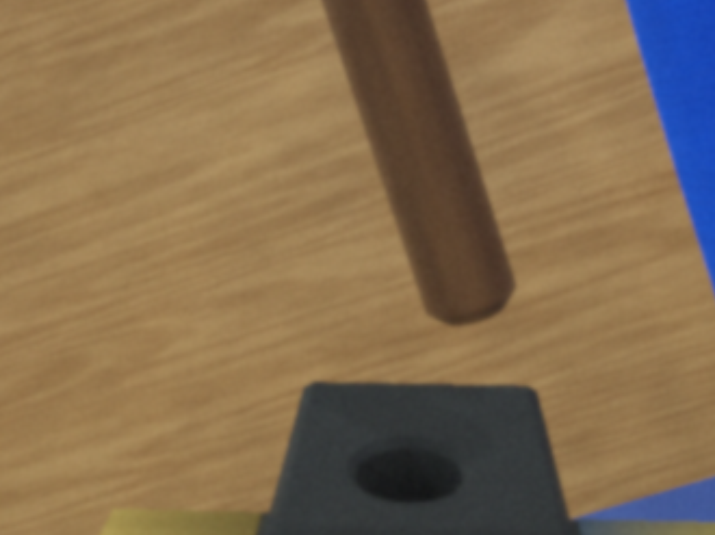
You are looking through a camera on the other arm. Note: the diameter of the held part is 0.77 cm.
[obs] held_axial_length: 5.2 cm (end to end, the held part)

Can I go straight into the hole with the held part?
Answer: Not yet. Tilt the held part's tail end 18 degrees to the right and 4 degrees nearer to the camera, pivoting on its leading end. Move the held part 5.3 mm to the left. Then slide it straight in.
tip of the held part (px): x=475, y=312
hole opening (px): x=409, y=467
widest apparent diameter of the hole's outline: 107 px
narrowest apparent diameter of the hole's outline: 56 px
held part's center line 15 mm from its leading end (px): x=418, y=137
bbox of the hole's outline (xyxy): [355, 440, 462, 497]
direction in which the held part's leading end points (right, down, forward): [0.31, 0.94, 0.15]
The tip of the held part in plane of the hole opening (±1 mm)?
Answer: no
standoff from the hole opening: 14.2 mm
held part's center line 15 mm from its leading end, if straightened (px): x=479, y=130
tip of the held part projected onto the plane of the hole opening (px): x=471, y=470
